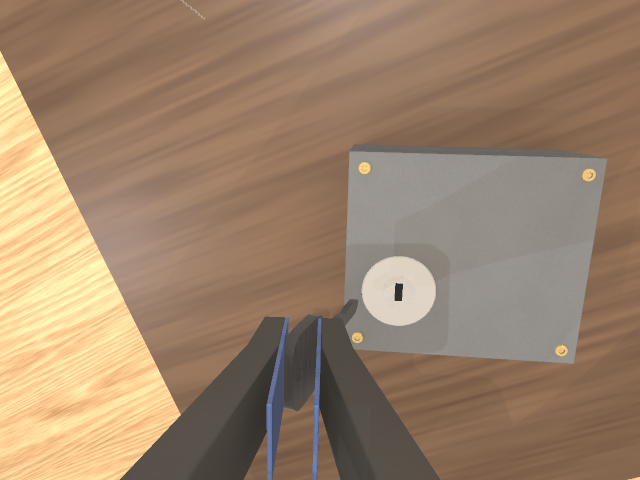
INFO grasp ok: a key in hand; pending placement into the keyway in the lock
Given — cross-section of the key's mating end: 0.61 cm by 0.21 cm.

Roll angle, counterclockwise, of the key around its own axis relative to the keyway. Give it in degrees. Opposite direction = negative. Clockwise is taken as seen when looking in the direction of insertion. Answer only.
0

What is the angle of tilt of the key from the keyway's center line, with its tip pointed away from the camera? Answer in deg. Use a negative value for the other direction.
0

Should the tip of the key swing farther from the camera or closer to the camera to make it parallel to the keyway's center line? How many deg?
0 degrees

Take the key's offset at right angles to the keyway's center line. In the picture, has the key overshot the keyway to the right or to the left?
It has overshot to the left.

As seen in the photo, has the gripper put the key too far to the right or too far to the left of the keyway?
It has put it too far to the left.

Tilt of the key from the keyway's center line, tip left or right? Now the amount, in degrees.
16 degrees right

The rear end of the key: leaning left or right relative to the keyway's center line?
left
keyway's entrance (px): (398, 292)
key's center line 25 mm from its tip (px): (329, 331)
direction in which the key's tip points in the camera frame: [0.38, -0.25, 0.89]
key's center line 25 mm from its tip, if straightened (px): (352, 332)
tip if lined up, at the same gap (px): (400, 302)
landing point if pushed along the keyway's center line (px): (356, 291)
